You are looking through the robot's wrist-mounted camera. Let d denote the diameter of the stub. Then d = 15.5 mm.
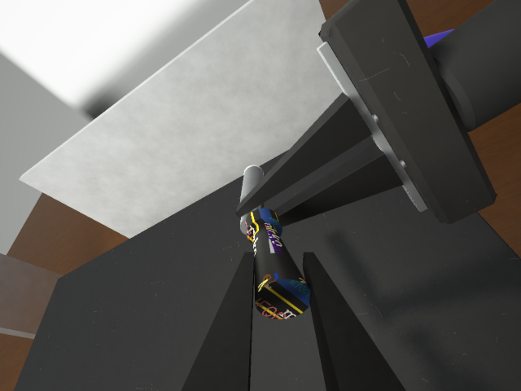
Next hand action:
Swing the grasped part's back end 10° to the left and 5° toward the viewer, pivoting on its leading end. Shift the grasped part 7.8 mm to the left and 10.2 mm away from the viewer. Then push it straight on.
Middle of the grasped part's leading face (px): [261, 222]
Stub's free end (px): [250, 227]
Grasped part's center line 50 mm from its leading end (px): [278, 279]
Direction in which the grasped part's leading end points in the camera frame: [-0.17, -0.52, 0.84]
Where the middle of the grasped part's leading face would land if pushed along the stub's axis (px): [261, 215]
